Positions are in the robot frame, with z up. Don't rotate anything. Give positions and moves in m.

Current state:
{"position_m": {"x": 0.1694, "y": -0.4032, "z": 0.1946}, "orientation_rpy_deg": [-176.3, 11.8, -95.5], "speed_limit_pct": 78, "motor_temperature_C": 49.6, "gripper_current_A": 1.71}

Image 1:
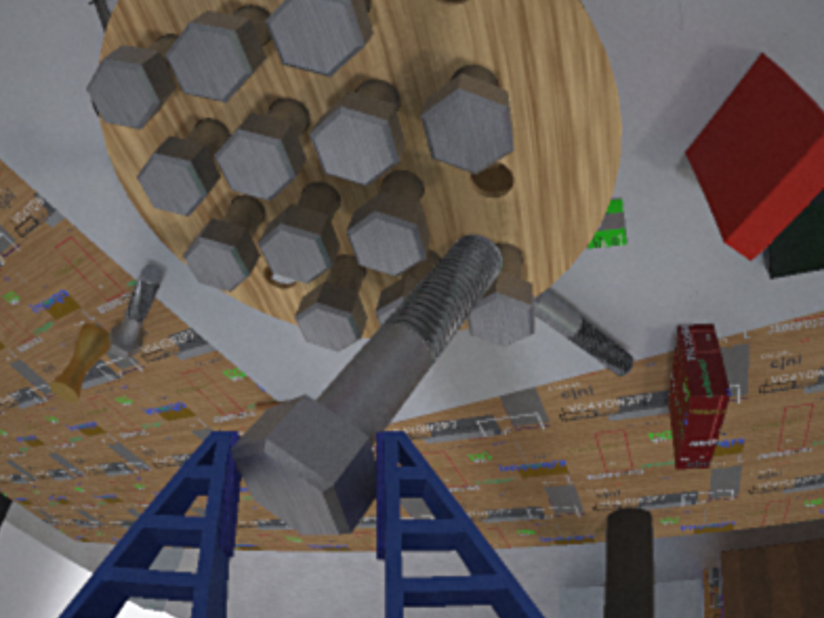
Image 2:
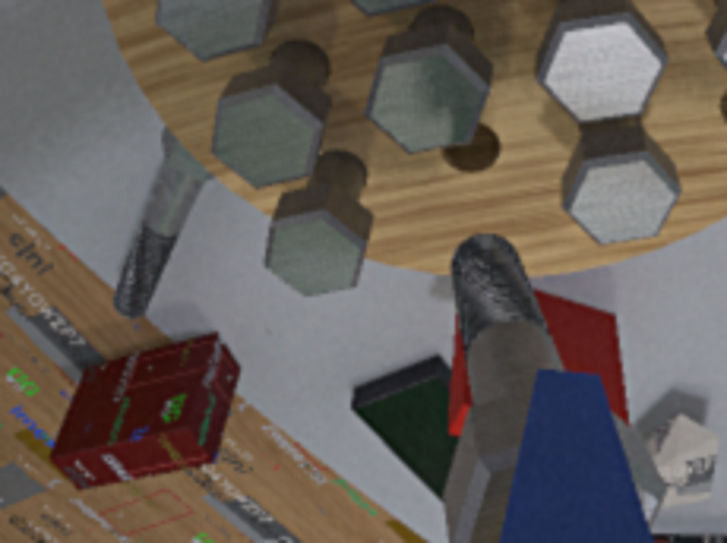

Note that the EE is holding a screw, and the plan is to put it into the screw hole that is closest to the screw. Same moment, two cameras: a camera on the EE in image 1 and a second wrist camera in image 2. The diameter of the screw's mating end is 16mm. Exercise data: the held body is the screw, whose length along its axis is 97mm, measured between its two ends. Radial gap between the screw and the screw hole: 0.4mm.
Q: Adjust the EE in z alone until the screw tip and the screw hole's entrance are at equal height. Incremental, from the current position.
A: {"x": 0.0000, "y": 0.0000, "z": -0.0551}

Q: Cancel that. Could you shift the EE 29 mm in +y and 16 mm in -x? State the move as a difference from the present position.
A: {"x": -0.0160, "y": 0.0290, "z": 0.0000}
